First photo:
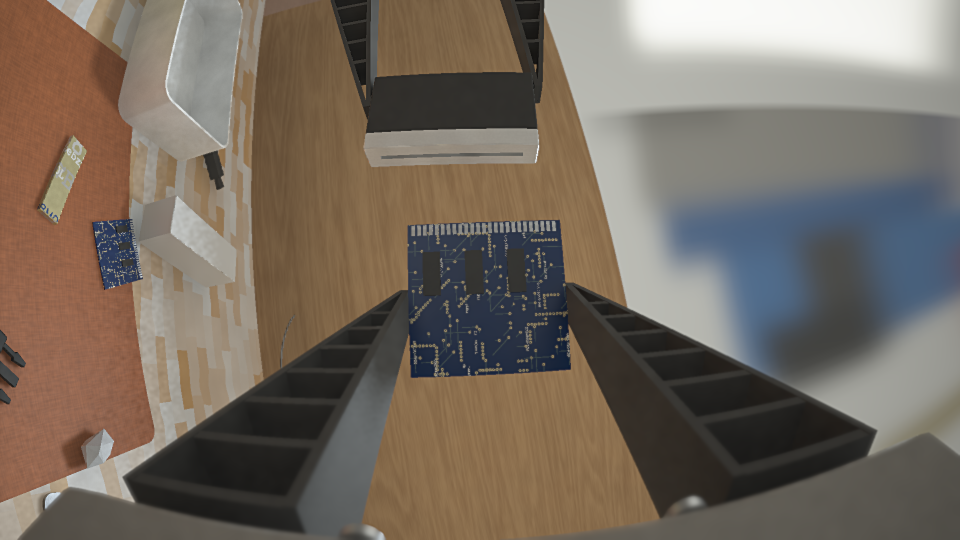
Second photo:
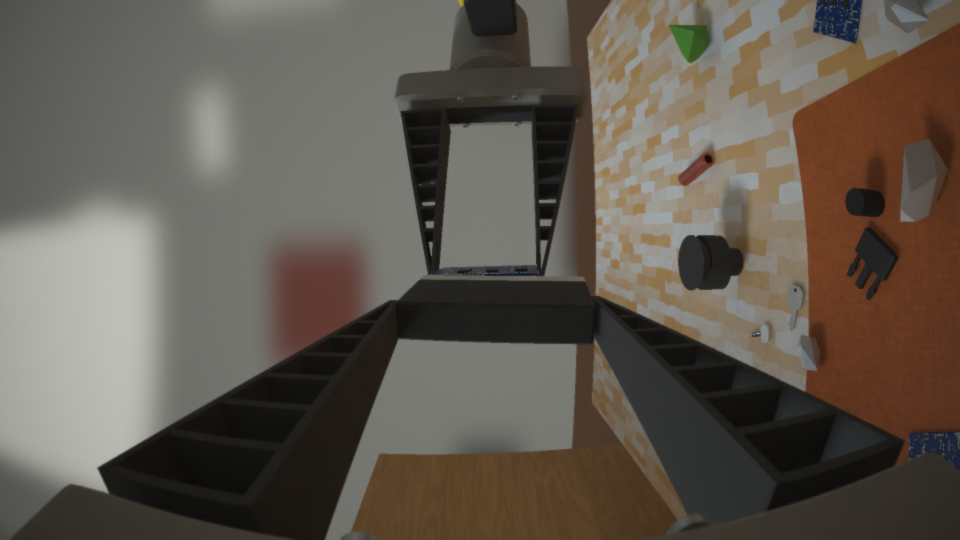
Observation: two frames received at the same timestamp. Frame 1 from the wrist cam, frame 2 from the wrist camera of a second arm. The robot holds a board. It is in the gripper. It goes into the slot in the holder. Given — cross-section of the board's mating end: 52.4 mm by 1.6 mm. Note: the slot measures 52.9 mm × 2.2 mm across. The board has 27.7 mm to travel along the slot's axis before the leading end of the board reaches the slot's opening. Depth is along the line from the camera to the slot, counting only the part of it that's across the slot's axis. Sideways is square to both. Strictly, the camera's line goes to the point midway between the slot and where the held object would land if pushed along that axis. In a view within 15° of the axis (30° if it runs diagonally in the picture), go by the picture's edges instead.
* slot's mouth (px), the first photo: [451, 155]
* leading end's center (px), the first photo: [484, 222]
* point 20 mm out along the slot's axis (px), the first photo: [449, 202]
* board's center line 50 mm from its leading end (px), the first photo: [491, 371]
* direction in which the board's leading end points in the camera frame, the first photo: [-0.05, -0.98, 0.19]
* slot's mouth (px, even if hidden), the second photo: [502, 291]
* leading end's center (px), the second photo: [481, 275]
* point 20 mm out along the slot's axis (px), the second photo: [506, 279]
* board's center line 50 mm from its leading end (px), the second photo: [489, 267]
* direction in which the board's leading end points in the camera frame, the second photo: [-0.09, 0.08, -0.99]
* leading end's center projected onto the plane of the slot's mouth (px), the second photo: [472, 292]
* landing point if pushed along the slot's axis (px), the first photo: [483, 155]
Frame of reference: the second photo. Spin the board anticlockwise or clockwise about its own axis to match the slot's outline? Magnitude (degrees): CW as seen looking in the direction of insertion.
anticlockwise, 2°
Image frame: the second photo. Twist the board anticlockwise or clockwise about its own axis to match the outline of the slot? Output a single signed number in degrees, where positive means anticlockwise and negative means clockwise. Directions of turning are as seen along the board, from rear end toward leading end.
2
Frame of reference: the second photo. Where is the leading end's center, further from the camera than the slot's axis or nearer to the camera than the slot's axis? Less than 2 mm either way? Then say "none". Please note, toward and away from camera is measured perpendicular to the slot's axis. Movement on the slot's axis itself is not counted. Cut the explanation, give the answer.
further
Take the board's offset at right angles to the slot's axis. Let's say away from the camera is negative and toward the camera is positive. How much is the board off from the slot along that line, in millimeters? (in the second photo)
-4.8 mm
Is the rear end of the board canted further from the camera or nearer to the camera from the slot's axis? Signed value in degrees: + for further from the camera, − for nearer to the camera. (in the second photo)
9
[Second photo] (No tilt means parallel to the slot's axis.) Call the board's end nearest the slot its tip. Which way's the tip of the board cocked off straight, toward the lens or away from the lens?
Toward
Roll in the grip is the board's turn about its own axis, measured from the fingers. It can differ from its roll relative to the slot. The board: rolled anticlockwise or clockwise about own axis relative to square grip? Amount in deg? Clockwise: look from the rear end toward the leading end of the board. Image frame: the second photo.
clockwise, 1°
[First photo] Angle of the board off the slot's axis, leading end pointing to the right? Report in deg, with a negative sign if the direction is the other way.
-2
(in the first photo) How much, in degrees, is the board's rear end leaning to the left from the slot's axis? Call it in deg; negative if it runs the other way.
-2
